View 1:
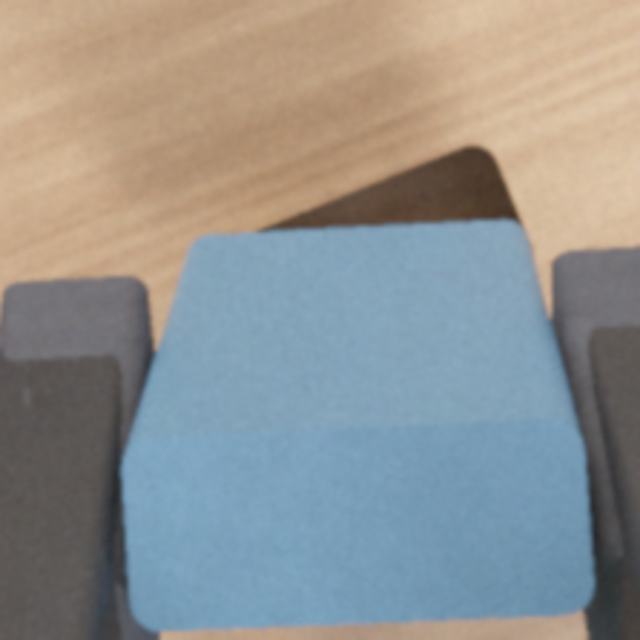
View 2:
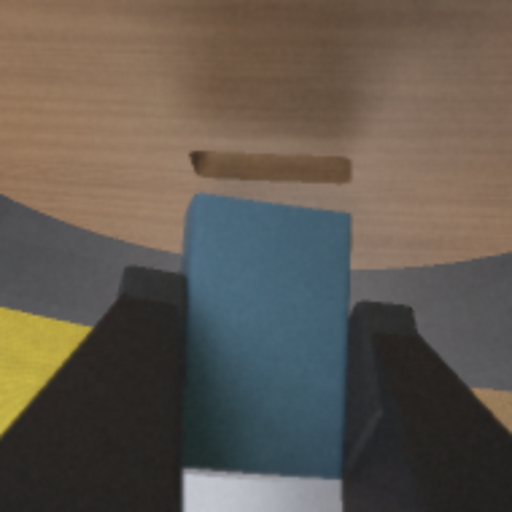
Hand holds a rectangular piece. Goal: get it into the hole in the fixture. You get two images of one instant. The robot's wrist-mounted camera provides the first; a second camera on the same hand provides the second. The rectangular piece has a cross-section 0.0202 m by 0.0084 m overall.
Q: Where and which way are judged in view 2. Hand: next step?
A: Roll the rectangular piece 19° counterclockwise, as seen from its tail end. Then push it straight in.
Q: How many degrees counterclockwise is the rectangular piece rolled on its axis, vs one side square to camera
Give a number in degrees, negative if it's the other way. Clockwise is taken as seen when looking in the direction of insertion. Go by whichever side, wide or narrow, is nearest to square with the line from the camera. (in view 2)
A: -13
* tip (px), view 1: [360, 299]
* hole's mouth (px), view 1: [359, 267]
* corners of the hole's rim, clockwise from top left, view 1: [176, 262], [487, 136], [543, 272], [230, 399]
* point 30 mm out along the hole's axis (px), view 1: [374, 443]
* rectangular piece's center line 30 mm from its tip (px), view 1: [356, 496]
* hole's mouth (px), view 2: [271, 168]
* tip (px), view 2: [268, 214]
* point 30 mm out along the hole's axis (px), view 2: [249, 397]
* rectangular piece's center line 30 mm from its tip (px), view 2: [252, 450]
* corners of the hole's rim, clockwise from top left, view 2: [187, 150], [352, 156], [351, 184], [196, 177]
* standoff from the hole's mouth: 6.4 mm
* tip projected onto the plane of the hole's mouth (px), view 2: [272, 168]
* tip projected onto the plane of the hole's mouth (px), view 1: [358, 268]
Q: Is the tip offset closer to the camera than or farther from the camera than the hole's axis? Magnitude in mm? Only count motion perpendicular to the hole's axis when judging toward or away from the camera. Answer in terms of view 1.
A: farther, 0.1 mm
